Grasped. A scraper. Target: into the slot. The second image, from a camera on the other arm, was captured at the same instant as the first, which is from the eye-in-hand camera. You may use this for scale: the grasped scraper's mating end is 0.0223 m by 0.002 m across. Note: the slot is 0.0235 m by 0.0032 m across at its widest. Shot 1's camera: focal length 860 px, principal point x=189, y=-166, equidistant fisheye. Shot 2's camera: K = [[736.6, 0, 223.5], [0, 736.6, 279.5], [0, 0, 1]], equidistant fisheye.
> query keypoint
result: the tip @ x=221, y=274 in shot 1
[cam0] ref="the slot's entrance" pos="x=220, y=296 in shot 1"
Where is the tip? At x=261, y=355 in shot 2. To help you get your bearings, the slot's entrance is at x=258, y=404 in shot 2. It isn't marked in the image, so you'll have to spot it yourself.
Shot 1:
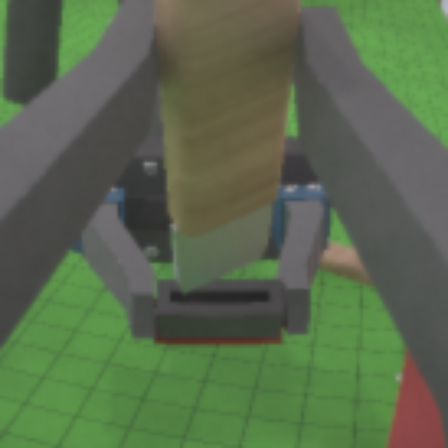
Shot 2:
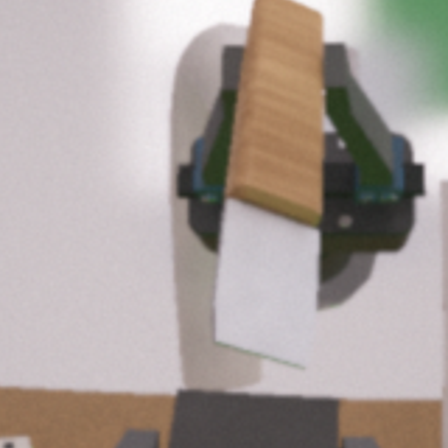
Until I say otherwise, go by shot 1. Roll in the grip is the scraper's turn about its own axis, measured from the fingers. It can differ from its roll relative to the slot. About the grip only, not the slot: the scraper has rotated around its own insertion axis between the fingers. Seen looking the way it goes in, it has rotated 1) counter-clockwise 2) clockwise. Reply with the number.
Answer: 1
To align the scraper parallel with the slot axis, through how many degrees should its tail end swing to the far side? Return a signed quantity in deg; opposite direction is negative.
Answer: -5
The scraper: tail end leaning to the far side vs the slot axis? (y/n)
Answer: Yes
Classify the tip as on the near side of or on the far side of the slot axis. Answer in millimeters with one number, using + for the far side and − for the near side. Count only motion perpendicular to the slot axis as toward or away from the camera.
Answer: 2.5
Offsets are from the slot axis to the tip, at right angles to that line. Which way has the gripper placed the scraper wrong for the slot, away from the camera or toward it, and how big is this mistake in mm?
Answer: Away from the camera, 2.5 mm.
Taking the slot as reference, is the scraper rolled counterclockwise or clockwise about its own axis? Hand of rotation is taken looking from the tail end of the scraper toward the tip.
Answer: Counterclockwise
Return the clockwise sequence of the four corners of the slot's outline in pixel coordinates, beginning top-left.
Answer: x=170, y=290, x=269, y=290, x=270, y=302, x=170, y=302
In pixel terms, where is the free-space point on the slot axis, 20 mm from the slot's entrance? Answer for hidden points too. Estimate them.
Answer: x=221, y=269
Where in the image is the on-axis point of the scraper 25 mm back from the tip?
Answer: x=223, y=226
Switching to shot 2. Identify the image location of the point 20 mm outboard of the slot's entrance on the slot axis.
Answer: x=265, y=319
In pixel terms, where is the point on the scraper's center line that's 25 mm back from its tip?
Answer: x=269, y=250
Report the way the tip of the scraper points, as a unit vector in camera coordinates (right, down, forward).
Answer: [-0.10, 0.83, -0.55]
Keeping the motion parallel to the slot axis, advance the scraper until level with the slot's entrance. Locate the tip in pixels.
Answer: x=257, y=398
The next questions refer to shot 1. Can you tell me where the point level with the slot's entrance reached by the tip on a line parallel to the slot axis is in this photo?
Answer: x=220, y=287
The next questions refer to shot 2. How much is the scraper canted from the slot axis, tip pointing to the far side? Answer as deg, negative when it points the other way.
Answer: 5
